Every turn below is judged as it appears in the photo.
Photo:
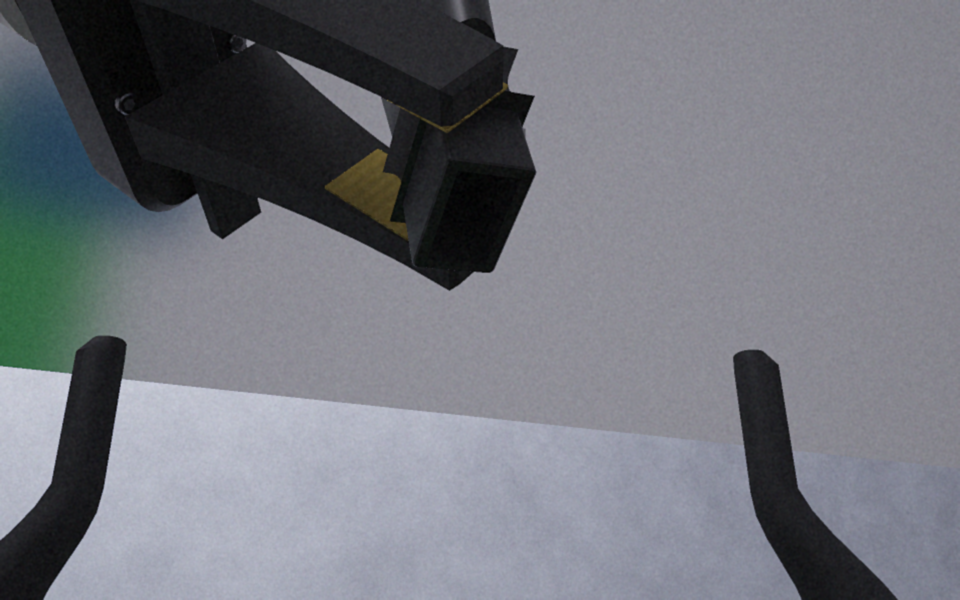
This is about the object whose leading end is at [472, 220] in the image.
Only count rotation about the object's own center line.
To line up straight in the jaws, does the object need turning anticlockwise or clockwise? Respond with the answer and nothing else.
anticlockwise
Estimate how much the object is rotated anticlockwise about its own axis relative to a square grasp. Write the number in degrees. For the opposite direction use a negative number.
-17.6
